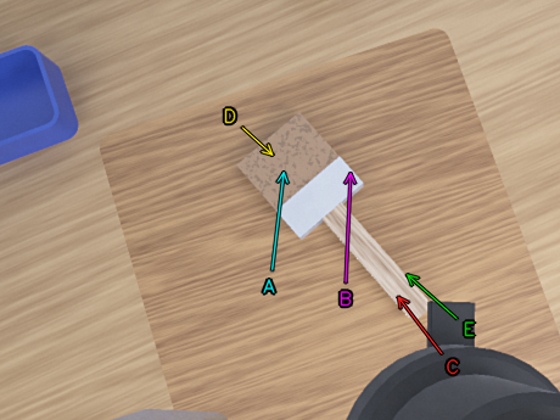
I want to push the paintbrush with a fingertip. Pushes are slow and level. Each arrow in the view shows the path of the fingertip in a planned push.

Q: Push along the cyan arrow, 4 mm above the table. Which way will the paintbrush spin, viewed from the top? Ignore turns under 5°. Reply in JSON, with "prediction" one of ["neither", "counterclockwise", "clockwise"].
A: {"prediction": "clockwise"}
